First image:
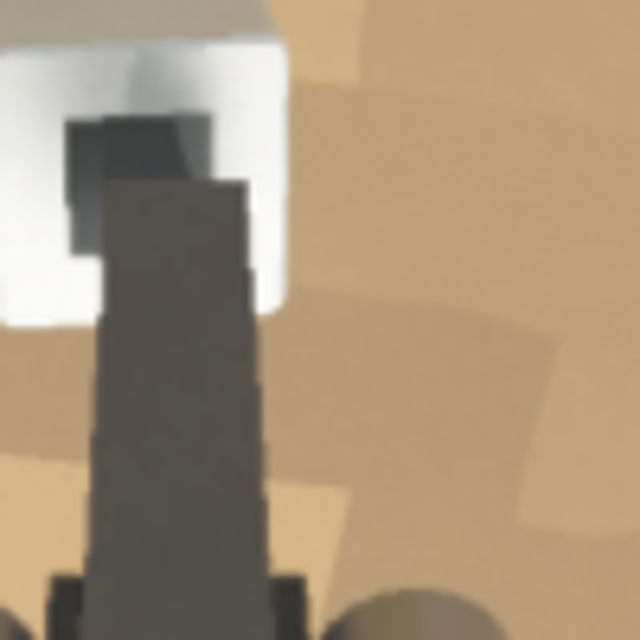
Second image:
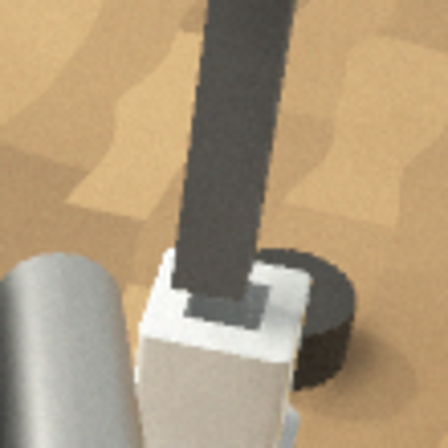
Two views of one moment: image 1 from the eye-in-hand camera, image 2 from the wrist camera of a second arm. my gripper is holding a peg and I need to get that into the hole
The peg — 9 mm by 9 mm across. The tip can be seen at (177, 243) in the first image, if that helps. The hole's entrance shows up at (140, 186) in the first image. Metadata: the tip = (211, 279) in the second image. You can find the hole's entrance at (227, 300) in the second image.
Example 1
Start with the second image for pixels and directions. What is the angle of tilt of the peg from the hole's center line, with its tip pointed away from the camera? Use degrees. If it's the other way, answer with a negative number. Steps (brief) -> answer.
If it were straight, the peg would be seen about 52° from end-on
It's seen about 59° from end-on
Its rear end leans 59 - 52 = 7° away from the camera, so its tip points toward the camera
Answer: -7

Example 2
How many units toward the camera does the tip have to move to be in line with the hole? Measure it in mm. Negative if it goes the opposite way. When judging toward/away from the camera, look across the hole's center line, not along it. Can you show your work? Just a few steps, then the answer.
The second image: tip at (211, 279), hole at (227, 300)
The first image: tip at (177, 243), hole at (140, 186)
Let g be the gap along the axis, d the offset away from the second image's camera, and s the offset to the right in the second image
s ≈ -2.3 mm
In the second image it looks 2.4 mm out along the axis: 0.78 g + 0.62 d = 2.4
In the first image it looks 1.3 mm across the axis (right is positive): -0.99 d + 0.15 s = 1.3
Solving: g = 4.4 mm, d = -1.7 mm
Answer: -1.7
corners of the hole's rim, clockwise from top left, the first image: (63, 118), (215, 111), (215, 252), (66, 260)
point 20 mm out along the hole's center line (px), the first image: (176, 320)
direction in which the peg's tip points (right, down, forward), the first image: [0.01, -0.55, 0.84]
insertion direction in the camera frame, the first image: [-0.10, -0.54, 0.84]
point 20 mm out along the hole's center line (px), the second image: (246, 171)
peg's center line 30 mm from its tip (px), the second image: (244, 58)
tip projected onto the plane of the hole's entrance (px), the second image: (208, 306)
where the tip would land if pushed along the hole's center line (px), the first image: (169, 216)
